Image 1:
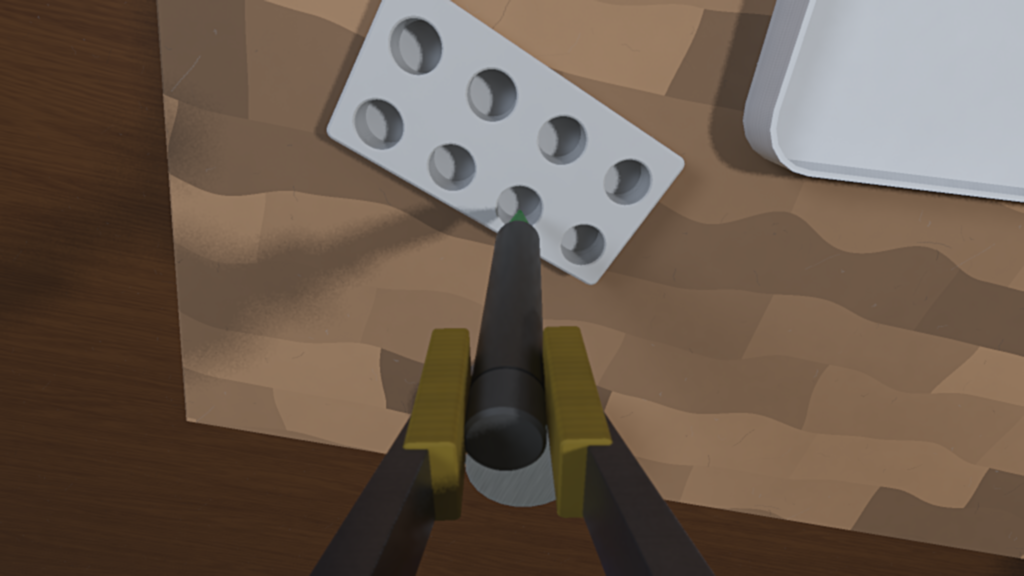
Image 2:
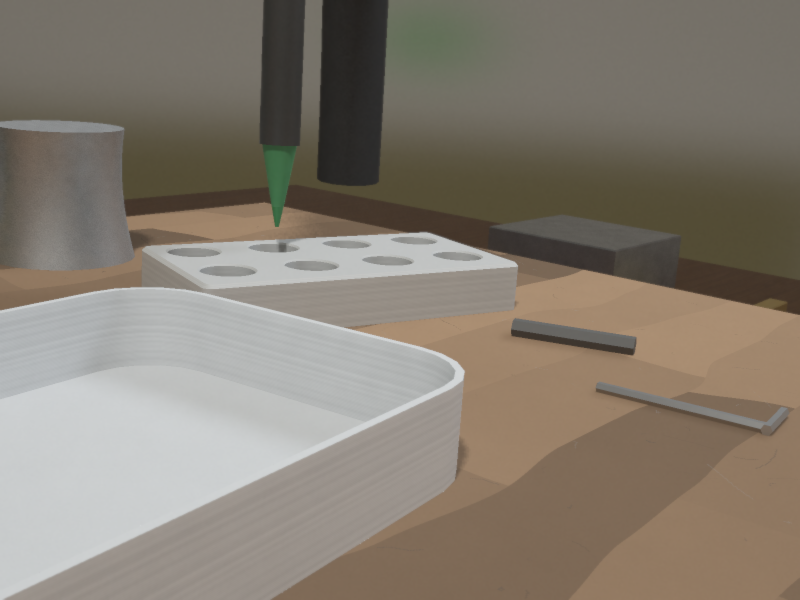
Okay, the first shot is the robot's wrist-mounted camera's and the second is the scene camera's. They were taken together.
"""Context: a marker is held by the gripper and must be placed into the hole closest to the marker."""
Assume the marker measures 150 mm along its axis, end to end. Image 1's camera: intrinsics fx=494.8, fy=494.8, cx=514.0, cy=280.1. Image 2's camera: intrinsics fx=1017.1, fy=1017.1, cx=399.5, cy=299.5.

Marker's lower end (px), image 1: (519, 211)
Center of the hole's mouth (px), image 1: (519, 208)
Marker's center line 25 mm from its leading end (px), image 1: (518, 230)
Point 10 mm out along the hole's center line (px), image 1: (519, 214)
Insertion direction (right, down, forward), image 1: [0.00, -0.43, 0.90]
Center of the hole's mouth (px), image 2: (273, 247)
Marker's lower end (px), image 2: (276, 226)
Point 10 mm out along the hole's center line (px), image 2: (274, 225)
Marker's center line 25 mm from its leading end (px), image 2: (278, 172)
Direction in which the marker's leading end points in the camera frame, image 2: [-0.06, 0.98, 0.20]
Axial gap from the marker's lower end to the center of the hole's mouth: 10 mm
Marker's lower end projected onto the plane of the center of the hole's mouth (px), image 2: (276, 247)
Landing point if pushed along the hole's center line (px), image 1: (519, 205)
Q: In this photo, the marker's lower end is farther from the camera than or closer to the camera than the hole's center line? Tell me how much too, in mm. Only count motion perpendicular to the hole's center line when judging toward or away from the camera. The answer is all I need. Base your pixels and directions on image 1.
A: 2 mm closer
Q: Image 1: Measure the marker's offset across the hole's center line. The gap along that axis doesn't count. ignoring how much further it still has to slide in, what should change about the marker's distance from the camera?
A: make it farther
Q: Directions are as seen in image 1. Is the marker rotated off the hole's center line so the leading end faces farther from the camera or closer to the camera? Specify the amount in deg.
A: 1° closer
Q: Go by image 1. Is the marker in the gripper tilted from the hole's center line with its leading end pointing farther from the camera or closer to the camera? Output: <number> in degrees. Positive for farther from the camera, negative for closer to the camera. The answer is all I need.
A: -1
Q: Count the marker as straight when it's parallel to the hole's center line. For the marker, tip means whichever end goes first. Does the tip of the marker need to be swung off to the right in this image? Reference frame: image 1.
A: No.
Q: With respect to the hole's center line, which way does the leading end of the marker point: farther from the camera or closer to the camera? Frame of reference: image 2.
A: Closer
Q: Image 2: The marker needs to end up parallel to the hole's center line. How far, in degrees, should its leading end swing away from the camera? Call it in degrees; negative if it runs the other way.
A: 3
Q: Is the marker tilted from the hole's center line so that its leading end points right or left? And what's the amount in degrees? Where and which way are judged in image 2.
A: 0°
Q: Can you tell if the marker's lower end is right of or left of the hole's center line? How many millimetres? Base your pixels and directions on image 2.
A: 1 mm right
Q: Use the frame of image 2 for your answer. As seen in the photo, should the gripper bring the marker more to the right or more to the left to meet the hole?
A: It should bring it more to the left.
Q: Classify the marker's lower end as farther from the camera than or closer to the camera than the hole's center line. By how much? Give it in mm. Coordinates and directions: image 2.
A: 1 mm closer
